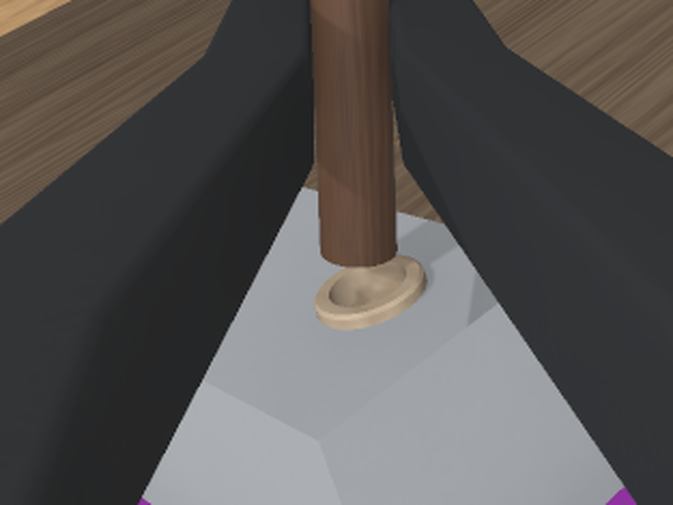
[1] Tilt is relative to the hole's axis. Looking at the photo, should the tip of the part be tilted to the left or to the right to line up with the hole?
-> To the right.
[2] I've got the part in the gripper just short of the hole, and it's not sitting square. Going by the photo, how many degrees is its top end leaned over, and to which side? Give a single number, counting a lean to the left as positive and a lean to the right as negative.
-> -17°
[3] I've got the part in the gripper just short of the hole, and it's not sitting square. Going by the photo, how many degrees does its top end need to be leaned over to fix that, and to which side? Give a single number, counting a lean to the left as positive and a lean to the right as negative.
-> 17°
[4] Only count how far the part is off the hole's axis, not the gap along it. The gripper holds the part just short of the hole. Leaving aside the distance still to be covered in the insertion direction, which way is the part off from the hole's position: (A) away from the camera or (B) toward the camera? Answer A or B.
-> A
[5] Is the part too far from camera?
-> Yes
